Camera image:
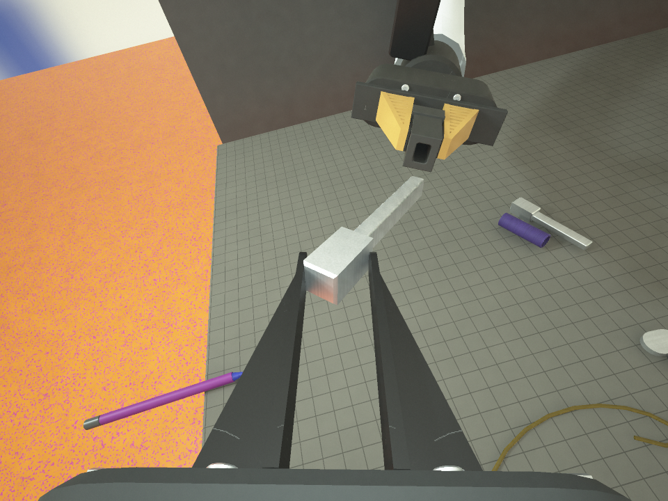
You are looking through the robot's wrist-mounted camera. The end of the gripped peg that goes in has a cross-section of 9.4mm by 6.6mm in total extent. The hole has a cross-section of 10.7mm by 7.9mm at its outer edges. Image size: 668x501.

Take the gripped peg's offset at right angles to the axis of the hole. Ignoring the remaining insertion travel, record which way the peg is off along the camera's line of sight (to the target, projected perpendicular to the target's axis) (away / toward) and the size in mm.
Away, 3 mm

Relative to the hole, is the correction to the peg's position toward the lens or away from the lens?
Toward the lens

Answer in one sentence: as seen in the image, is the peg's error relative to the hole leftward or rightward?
Its error is leftward.

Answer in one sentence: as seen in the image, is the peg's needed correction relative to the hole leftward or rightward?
Its needed correction is rightward.

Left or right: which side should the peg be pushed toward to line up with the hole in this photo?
right

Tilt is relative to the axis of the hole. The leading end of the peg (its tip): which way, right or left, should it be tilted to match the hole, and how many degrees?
Left, 20°

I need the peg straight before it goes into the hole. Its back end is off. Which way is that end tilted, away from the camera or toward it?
Toward the camera.

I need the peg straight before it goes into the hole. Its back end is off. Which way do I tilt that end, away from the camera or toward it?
Away from the camera.

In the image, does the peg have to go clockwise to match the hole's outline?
Yes.

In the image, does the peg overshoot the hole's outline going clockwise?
No.
